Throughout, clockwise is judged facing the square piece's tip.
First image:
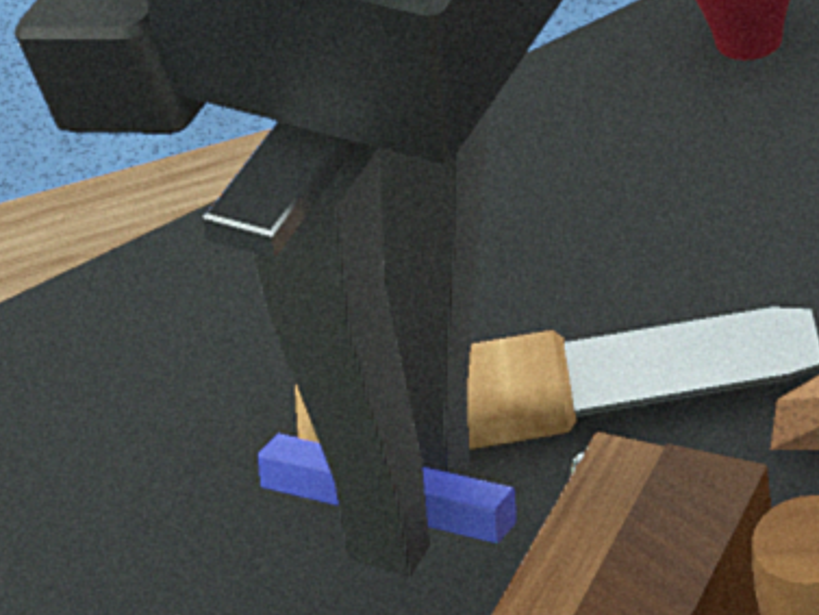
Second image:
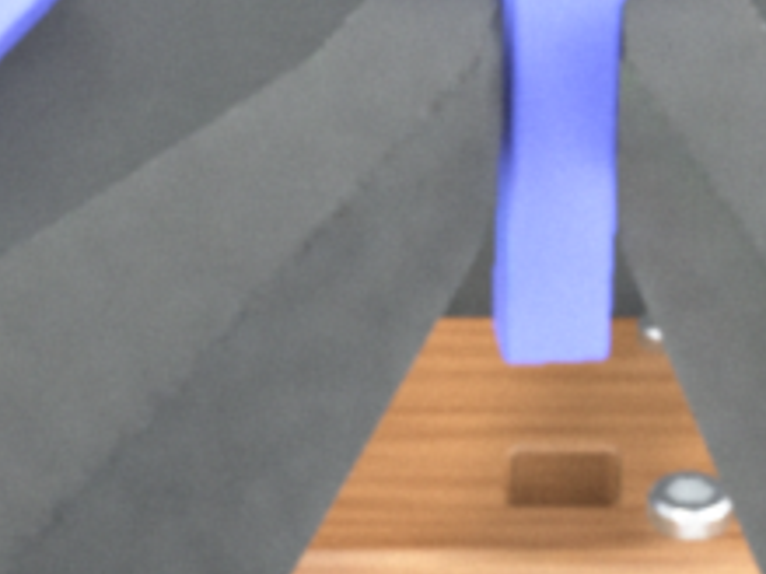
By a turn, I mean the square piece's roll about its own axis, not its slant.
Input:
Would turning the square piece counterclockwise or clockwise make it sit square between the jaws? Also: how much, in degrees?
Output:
11° counterclockwise
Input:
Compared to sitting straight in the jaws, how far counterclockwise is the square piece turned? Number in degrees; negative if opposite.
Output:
-11
